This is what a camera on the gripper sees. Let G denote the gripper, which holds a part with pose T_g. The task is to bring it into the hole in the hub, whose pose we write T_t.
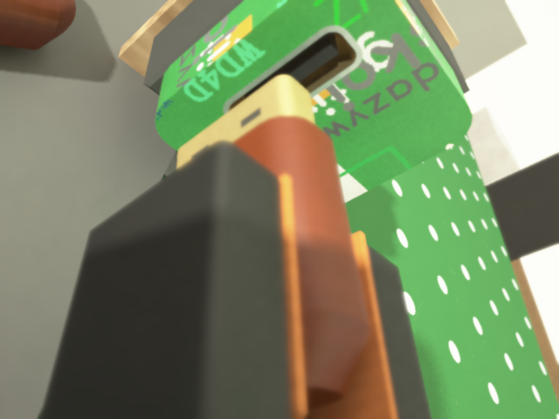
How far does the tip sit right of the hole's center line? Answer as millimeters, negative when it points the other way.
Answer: -8.4
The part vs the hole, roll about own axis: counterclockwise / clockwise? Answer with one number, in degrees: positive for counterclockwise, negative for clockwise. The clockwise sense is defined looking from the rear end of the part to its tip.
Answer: 0
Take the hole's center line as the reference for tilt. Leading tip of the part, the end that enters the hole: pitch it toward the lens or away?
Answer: Away
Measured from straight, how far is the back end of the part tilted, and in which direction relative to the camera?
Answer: 3°, away from the camera
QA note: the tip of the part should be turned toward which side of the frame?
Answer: Right
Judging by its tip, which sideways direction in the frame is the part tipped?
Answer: Left
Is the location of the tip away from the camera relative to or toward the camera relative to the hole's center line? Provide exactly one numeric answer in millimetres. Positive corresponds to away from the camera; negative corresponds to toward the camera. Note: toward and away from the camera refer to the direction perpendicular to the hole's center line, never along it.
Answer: -0.5
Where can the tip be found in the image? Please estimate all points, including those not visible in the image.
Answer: (240, 126)
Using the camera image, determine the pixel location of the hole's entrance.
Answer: (289, 84)
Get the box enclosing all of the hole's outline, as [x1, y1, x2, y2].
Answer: [223, 26, 361, 132]
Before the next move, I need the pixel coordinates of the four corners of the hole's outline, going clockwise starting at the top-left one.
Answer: (223, 109), (334, 26), (361, 58), (252, 132)
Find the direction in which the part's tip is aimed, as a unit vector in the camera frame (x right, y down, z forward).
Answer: [-0.08, -0.80, 0.59]
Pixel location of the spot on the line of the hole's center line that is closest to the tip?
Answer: (293, 126)
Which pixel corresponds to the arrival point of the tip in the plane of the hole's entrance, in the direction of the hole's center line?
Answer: (241, 84)
